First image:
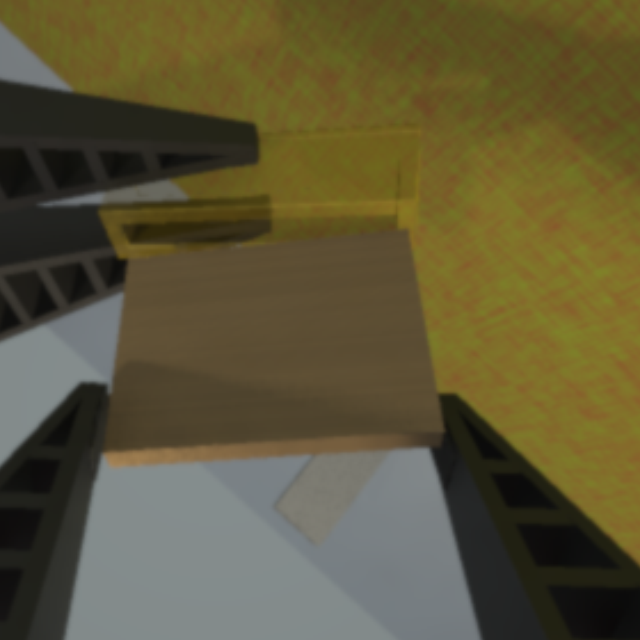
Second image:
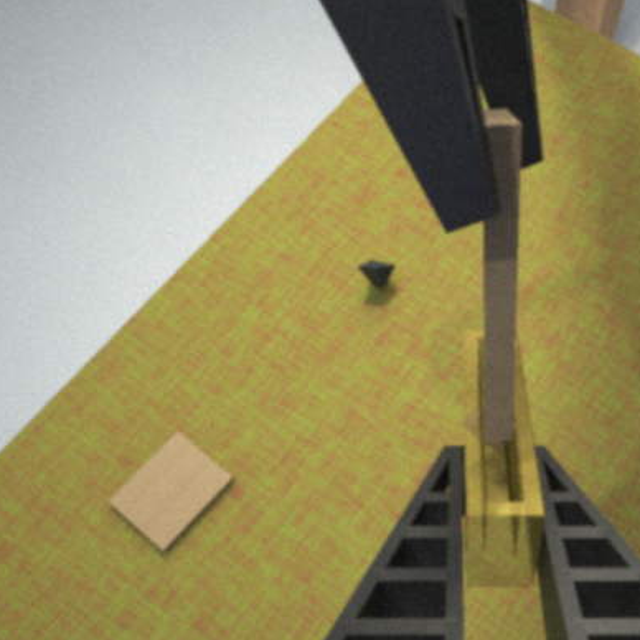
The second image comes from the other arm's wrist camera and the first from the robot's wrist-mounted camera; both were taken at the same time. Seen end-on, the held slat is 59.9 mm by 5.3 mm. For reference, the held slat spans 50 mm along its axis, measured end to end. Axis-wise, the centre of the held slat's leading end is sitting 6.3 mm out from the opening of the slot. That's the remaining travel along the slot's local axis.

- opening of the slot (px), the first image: (253, 232)
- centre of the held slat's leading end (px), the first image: (265, 252)
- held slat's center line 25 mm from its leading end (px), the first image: (267, 341)
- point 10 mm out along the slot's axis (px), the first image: (246, 266)
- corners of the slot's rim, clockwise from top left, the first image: (120, 225), (395, 216), (395, 240), (129, 246)
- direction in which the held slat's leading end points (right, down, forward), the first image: [0.03, -0.82, 0.57]
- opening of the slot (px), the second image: (497, 404)
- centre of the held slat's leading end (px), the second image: (496, 373)
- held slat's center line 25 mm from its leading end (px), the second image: (497, 262)
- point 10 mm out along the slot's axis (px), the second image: (499, 369)
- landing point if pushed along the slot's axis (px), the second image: (495, 395)
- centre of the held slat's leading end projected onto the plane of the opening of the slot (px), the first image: (269, 231)
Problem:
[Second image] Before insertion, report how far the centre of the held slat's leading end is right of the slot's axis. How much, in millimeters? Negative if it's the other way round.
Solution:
-0.6
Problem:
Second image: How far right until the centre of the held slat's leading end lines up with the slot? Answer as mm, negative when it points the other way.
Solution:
0.6
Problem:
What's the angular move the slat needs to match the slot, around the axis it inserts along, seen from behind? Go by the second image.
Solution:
2 degrees counterclockwise
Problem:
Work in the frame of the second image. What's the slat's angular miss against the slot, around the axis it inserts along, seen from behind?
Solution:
2 degrees clockwise
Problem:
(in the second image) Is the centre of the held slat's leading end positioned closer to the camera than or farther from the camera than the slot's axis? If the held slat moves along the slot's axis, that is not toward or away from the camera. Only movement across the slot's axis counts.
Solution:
farther
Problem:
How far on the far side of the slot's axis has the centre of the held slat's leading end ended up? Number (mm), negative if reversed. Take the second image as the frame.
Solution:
3.7
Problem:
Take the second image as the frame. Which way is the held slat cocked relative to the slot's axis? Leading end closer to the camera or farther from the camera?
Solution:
closer
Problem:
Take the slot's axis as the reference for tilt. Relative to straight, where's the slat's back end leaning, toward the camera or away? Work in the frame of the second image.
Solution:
It's leaning away from the camera.
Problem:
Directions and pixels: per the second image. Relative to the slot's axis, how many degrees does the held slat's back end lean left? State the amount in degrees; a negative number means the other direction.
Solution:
3
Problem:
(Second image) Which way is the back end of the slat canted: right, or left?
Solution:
It's canted left.
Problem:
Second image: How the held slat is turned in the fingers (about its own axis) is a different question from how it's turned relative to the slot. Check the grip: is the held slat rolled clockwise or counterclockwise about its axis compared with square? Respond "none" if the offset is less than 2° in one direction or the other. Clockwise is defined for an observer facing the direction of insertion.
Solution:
counterclockwise
